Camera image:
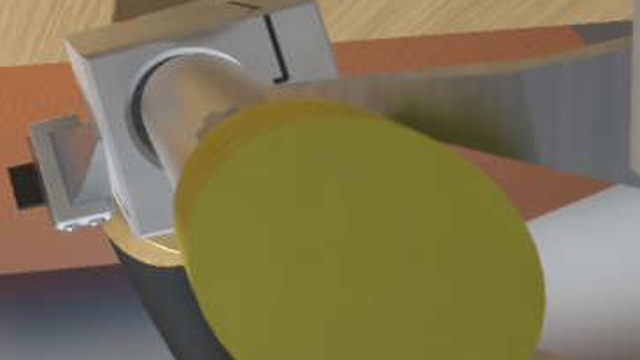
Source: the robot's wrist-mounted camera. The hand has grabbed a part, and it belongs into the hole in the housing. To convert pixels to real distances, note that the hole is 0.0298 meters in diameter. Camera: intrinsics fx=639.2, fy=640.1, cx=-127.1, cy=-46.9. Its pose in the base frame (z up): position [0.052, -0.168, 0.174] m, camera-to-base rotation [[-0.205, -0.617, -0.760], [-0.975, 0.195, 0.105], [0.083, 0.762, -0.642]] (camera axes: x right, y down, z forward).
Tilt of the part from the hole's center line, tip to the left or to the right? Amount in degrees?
Right, 7 degrees
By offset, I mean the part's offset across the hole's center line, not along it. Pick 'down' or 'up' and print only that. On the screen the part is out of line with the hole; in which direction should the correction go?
down
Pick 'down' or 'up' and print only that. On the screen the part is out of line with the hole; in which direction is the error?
up
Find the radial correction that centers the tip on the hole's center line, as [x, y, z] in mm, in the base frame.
[-1.6, 0.4, 1.9]
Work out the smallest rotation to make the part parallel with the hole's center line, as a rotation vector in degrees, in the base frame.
[4, -4, -5]
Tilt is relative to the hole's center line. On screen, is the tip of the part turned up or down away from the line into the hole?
down
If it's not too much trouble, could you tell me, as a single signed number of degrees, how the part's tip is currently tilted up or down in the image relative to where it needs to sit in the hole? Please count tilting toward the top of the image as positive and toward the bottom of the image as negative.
-2°
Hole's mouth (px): (194, 113)
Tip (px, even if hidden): (202, 109)
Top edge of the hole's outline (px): (194, 54)
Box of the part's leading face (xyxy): [147, 58, 260, 161]
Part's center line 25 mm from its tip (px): (224, 133)
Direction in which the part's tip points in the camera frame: [0.30, 0.03, 0.95]
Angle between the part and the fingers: 55 degrees
